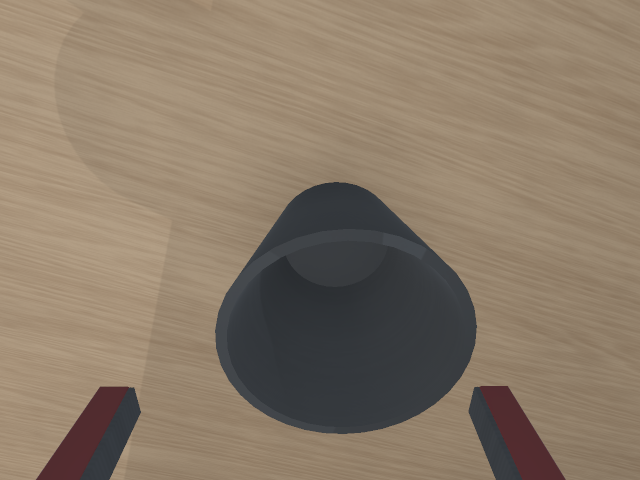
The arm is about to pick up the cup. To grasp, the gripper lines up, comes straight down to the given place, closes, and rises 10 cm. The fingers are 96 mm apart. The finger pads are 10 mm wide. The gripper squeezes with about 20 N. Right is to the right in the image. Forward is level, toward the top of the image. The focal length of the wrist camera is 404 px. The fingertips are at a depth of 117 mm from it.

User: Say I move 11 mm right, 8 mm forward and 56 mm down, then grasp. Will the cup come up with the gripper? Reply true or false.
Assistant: true

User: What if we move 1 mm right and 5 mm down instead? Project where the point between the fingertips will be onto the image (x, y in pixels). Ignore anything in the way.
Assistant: [307, 386]

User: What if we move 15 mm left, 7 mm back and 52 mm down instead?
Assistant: [273, 308]

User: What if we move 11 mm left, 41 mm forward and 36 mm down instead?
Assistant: [272, 219]

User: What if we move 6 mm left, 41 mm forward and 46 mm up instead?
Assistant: [246, 455]

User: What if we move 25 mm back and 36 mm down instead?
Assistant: [308, 371]

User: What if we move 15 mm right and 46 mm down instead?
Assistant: [347, 305]

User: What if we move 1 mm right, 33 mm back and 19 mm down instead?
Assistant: [311, 420]

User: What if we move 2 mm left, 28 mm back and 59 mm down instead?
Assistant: [304, 338]
